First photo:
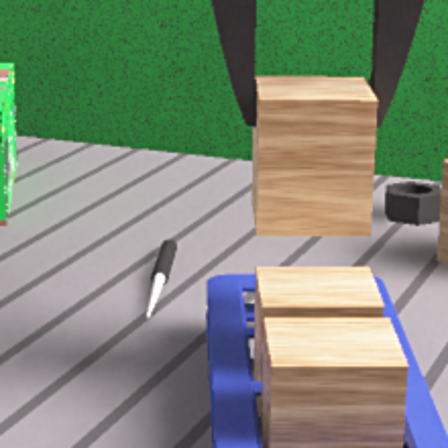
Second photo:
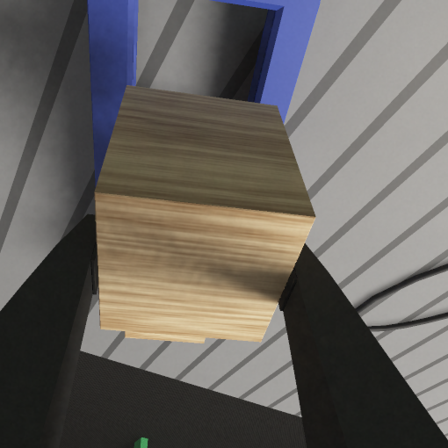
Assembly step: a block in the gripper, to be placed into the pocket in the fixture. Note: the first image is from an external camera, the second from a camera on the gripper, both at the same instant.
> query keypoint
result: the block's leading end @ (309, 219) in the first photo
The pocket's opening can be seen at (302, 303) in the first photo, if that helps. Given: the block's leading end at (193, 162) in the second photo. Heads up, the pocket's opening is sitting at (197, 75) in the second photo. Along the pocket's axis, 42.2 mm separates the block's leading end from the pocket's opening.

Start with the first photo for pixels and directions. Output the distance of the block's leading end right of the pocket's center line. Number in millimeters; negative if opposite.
+2
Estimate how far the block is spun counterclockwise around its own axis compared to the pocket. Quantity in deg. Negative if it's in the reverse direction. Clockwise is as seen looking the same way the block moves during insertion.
0
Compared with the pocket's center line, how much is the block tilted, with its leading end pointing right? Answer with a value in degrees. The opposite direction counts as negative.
0
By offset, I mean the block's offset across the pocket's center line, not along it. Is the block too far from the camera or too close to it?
Too close to the camera, by 13 mm.
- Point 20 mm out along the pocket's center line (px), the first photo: (304, 260)
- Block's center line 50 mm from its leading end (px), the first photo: (313, 101)
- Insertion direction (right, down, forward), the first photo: [-0.01, 0.94, 0.34]
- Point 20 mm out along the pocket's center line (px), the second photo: (197, 96)
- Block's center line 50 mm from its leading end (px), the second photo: (192, 265)
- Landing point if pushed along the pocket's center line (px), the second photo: (193, 109)
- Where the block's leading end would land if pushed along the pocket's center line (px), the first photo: (306, 314)
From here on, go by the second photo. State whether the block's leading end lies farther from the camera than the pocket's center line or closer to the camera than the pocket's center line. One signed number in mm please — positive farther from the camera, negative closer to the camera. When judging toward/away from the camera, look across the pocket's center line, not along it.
+13
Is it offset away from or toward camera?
Away
